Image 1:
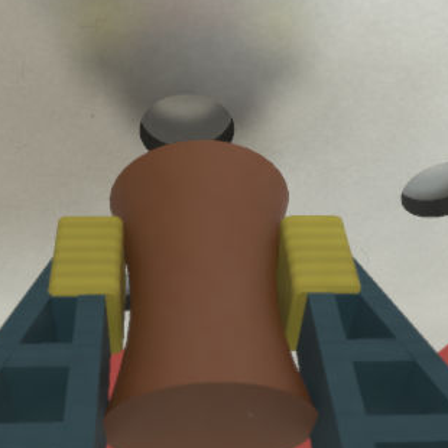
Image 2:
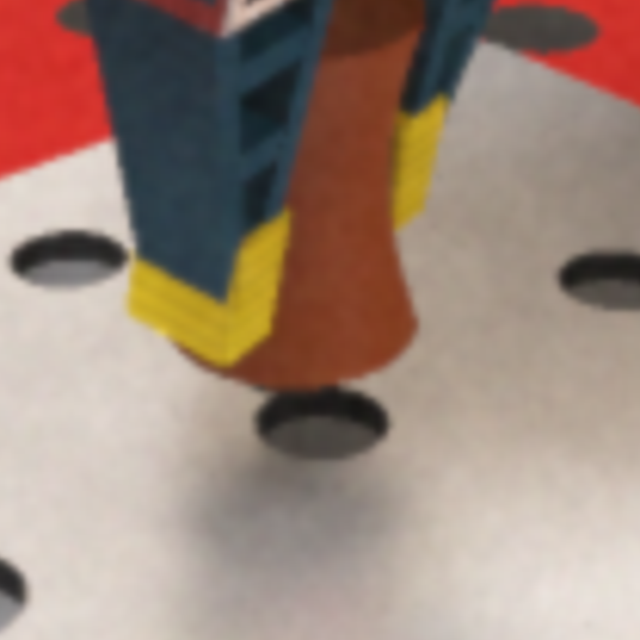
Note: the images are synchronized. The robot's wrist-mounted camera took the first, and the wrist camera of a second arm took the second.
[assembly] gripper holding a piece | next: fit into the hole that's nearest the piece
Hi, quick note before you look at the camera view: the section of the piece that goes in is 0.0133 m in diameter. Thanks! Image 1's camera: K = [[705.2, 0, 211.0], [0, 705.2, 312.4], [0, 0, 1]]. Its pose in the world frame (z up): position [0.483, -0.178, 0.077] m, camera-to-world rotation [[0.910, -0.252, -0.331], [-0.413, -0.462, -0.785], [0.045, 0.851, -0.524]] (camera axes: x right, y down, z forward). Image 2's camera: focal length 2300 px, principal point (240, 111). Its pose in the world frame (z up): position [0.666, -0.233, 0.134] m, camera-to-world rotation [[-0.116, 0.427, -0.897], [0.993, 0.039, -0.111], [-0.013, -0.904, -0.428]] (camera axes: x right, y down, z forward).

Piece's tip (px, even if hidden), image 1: (198, 177)
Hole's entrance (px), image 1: (187, 131)
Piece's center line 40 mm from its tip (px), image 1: (209, 411)
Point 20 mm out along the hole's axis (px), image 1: (190, 230)
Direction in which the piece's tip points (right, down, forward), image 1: [-0.05, -0.85, 0.53]
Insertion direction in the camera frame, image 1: [-0.04, -0.85, 0.52]
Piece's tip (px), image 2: (291, 366)
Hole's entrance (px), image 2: (321, 421)
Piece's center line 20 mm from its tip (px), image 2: (291, 204)
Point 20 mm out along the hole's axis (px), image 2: (322, 263)
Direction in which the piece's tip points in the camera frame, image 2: [0.01, 0.90, 0.43]
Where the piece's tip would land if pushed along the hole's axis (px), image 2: (291, 420)
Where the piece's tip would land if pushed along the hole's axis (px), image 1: (196, 145)
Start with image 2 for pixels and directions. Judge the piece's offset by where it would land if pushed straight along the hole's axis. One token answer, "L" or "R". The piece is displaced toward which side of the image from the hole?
L
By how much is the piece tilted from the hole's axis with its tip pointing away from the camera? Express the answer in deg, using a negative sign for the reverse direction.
0.1
